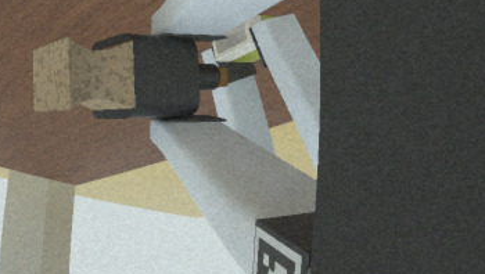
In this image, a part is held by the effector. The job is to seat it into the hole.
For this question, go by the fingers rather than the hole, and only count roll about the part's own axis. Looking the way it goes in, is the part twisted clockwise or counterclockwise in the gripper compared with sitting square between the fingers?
It's twisted counterclockwise in the gripper.
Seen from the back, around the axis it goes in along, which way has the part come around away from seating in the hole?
Clockwise
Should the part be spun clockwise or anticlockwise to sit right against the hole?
anticlockwise
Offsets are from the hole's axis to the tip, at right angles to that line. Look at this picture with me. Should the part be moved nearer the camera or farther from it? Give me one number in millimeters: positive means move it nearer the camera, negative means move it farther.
-17.4 mm
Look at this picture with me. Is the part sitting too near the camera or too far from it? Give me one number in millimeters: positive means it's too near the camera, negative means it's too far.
+17.4 mm
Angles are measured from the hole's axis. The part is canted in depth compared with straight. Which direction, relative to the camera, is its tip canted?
Away from the camera
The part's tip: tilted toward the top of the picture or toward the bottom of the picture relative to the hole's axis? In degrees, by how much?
0°
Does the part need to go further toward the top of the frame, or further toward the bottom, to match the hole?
Further toward the top
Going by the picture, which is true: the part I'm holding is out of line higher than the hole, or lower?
lower
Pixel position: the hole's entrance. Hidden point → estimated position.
[230, 37]
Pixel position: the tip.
[211, 79]
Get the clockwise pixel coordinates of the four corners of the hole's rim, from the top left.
[214, 36], [243, 20], [247, 39], [217, 54]
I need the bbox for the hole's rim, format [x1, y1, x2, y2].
[214, 20, 247, 54]
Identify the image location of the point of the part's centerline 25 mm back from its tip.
[158, 78]
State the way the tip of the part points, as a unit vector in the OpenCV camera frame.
[0.79, 0.00, 0.61]
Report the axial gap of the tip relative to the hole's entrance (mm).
23.6
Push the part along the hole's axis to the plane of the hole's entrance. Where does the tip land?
[255, 79]
